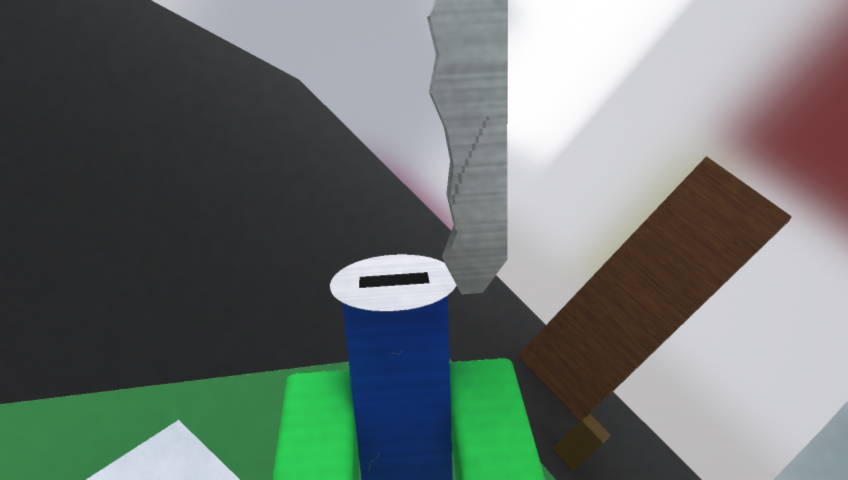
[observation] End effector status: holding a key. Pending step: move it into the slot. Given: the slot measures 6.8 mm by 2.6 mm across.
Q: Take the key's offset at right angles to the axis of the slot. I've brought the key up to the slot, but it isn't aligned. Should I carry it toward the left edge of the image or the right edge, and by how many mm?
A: The left edge, 7.2 mm
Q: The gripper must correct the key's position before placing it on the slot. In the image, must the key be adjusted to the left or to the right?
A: To the left
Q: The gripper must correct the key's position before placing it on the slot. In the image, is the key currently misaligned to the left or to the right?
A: To the right
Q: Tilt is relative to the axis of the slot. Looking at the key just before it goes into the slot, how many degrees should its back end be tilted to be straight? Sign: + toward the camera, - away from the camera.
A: +4°
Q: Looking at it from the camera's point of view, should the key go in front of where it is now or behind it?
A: behind
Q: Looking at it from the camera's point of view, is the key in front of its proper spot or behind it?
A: front
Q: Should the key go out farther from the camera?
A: Yes
